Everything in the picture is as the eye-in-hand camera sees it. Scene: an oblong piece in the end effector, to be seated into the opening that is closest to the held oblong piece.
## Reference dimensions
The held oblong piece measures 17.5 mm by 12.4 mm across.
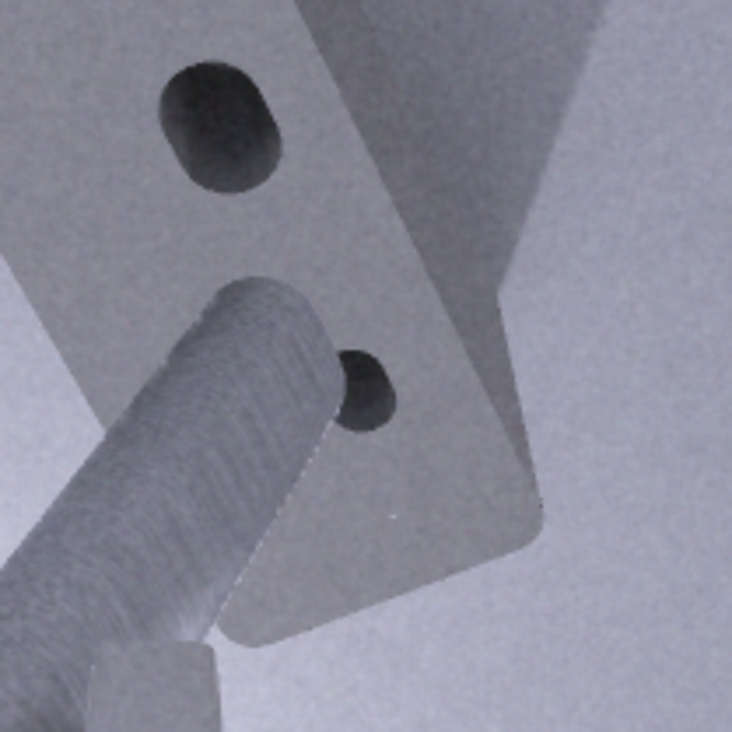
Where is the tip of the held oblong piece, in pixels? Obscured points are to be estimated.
[275, 354]
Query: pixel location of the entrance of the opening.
[220, 128]
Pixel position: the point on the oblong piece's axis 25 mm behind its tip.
[204, 458]
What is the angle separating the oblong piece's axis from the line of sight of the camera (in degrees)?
27.3
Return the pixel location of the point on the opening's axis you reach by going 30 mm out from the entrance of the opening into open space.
[219, 239]
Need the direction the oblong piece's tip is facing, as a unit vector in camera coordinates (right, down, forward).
[0.30, -0.38, 0.88]
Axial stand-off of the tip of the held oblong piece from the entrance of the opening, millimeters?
54.2 mm
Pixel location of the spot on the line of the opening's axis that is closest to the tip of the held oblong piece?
[218, 347]
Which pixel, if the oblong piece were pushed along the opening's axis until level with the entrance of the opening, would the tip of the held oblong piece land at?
[267, 134]
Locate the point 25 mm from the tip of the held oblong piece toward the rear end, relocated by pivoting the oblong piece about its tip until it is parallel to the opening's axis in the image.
[280, 487]
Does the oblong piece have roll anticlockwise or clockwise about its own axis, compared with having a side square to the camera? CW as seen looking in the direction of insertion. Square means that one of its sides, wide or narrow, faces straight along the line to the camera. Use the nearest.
Clockwise
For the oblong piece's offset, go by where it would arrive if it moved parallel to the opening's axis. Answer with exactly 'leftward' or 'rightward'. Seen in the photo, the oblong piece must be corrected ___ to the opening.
leftward
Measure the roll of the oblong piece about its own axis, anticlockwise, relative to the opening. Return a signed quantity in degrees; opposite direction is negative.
3.0
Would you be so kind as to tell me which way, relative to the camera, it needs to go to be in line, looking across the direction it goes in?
Toward the camera
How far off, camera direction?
0.9 mm too far from the camera.
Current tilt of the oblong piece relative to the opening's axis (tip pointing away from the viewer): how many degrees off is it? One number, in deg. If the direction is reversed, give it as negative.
6.1
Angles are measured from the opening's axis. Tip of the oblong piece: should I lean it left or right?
Left.
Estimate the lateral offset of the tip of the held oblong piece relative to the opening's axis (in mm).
5.8
